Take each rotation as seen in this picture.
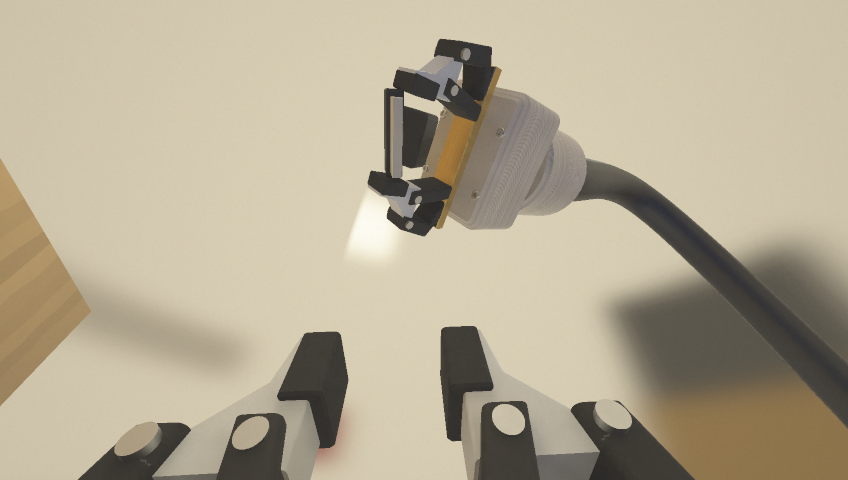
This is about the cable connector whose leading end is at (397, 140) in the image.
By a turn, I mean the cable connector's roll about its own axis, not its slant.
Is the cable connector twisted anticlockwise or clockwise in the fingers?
Anticlockwise
